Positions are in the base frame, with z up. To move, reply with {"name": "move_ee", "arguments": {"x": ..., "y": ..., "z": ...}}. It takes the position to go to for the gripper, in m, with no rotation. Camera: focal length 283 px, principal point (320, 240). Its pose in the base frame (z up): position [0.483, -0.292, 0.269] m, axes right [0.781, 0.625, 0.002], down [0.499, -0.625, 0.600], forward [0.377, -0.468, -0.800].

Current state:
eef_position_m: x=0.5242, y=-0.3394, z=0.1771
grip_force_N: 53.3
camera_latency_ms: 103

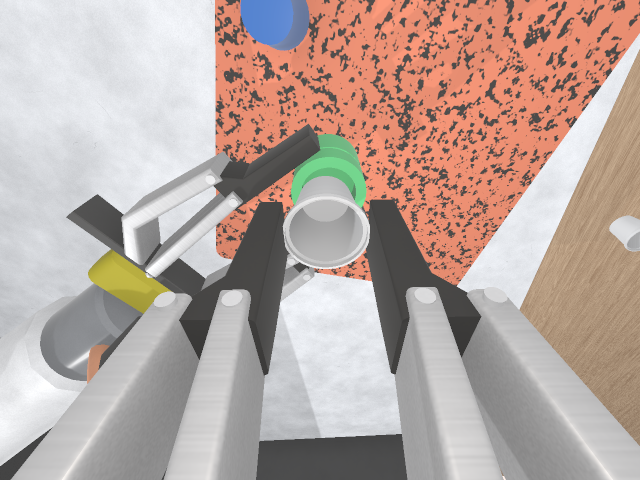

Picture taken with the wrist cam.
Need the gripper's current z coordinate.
0.1771

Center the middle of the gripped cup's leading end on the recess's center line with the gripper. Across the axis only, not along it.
{"name": "move_ee", "arguments": {"x": 0.5269, "y": -0.3398, "z": 0.1771}}
